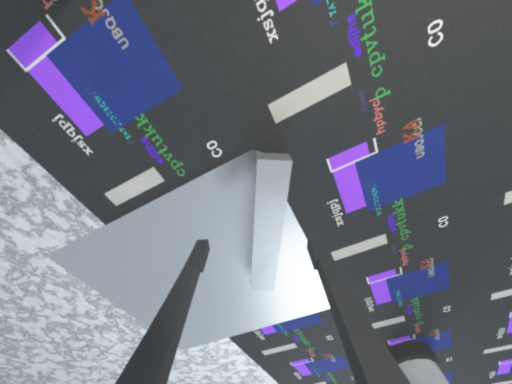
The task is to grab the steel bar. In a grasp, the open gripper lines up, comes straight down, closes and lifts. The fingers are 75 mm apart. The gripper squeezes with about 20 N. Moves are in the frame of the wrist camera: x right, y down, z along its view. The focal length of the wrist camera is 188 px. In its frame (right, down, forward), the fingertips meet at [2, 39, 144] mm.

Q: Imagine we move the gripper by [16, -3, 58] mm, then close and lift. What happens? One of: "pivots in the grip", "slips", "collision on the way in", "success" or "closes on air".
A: success
